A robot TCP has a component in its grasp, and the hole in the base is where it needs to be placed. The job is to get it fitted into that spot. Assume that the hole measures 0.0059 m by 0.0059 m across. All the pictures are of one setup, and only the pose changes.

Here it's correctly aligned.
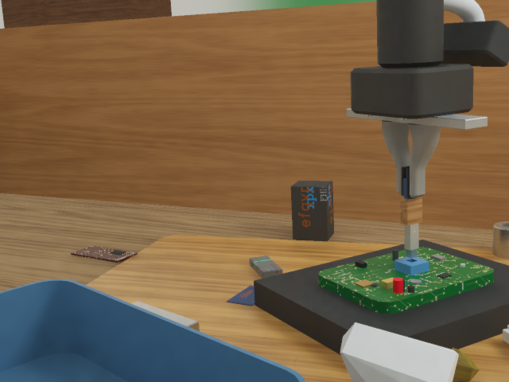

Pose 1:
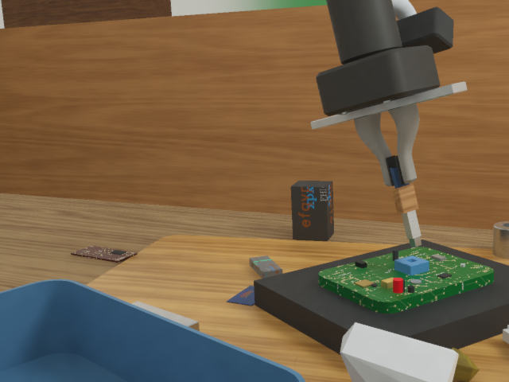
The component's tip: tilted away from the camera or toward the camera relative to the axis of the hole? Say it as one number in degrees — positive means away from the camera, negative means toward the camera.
-7
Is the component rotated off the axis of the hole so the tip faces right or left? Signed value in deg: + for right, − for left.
13
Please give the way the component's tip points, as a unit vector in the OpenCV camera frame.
[0.24, 0.97, 0.05]
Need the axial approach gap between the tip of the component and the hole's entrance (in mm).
11.6 mm

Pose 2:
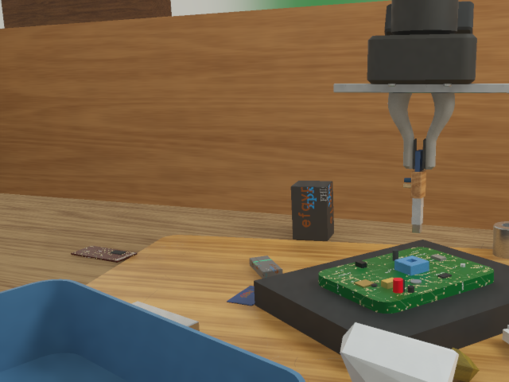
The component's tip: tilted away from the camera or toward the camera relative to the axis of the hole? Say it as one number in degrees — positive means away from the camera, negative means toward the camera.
-4
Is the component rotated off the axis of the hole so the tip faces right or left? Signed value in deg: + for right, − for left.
-2
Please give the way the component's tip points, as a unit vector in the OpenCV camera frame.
[0.00, 0.99, 0.16]
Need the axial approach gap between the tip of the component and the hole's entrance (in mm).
21.3 mm

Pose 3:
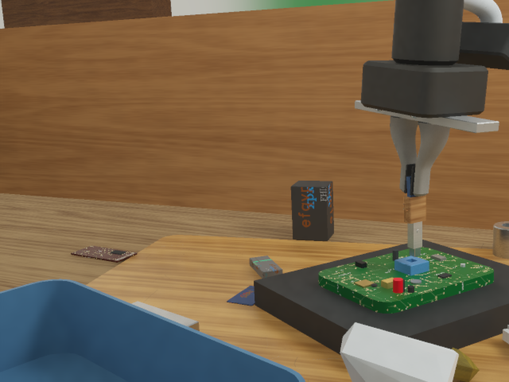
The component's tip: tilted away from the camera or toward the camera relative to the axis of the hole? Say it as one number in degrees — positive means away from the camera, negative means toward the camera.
0
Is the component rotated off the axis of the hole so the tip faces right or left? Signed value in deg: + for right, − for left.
0
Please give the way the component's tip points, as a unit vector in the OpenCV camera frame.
[0.05, 0.98, 0.21]
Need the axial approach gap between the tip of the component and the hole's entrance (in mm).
4.5 mm

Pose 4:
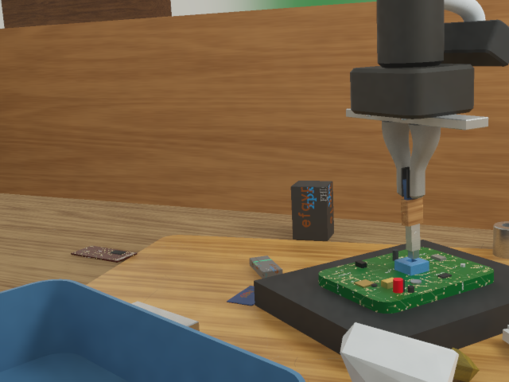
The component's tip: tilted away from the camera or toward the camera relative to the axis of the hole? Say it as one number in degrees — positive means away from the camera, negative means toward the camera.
1
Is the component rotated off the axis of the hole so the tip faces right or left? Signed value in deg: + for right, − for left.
2
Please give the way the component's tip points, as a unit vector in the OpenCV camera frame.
[0.08, 0.97, 0.22]
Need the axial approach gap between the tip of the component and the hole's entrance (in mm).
3.0 mm
